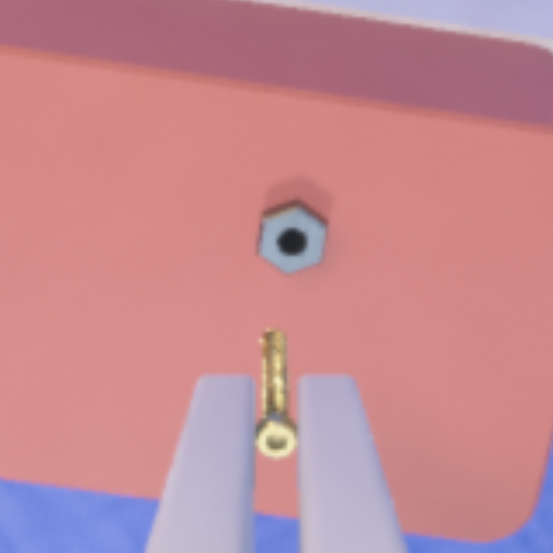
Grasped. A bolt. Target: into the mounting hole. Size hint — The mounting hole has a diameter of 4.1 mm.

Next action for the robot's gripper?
Tilt the bolt's back end 5 degrees closer to the camera, pivoting on its tip. Move the bolt 2 mm right and 2 mm closer to the camera. Then guide it straight in.
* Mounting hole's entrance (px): [292, 242]
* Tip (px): [274, 338]
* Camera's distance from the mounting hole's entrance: 23.2 cm
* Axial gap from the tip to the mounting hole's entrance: 24 mm
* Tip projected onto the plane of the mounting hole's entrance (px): [274, 256]
